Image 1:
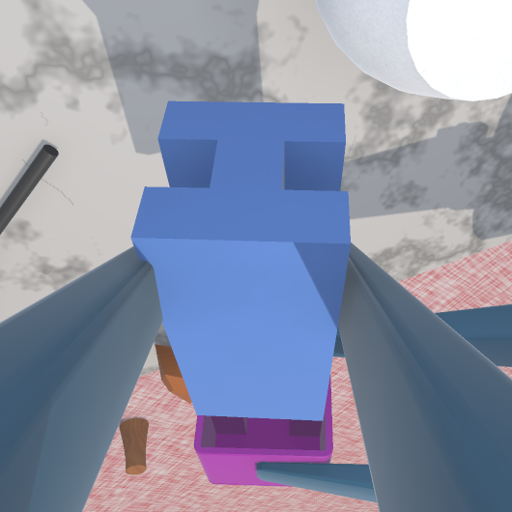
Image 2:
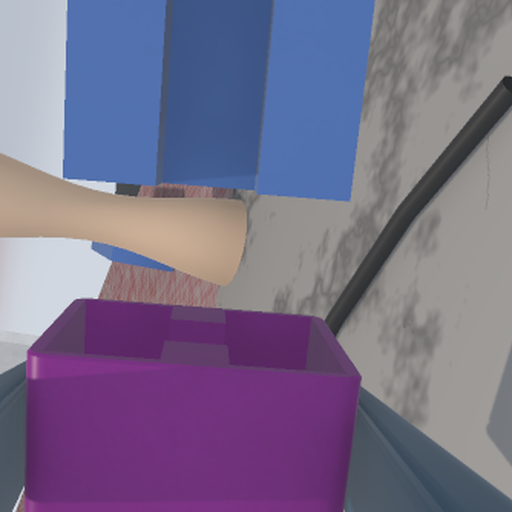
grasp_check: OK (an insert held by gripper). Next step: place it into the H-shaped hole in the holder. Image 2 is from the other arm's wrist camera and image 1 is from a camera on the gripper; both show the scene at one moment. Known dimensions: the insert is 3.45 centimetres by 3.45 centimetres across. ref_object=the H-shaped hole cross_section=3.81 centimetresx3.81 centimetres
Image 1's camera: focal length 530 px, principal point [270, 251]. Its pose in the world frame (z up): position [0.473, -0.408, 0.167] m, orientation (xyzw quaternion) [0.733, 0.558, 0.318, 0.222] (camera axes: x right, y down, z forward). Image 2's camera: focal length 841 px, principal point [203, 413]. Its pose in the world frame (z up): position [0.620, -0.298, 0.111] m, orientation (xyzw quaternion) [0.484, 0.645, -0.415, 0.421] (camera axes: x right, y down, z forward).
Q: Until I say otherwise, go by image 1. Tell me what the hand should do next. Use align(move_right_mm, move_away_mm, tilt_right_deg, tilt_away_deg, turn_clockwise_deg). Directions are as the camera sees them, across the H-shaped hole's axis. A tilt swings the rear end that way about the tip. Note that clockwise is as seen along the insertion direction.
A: align(0.0, -0.1, 0, 0, -1)
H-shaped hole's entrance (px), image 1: [265, 388]
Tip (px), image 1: [263, 359]
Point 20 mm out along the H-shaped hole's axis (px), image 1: [263, 361]
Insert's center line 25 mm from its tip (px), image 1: [260, 316]
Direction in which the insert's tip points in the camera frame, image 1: [0.02, 0.61, 0.80]
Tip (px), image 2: [209, 185]
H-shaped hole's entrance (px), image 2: [197, 331]
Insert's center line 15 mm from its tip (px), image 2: [218, 69]
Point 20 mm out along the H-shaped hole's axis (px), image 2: [207, 190]
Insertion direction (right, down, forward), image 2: [-0.08, 0.95, 0.30]
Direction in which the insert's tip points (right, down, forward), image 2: [-0.08, 0.95, 0.30]
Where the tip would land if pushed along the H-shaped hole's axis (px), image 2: [198, 331]
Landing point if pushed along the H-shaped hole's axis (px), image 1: [265, 388]
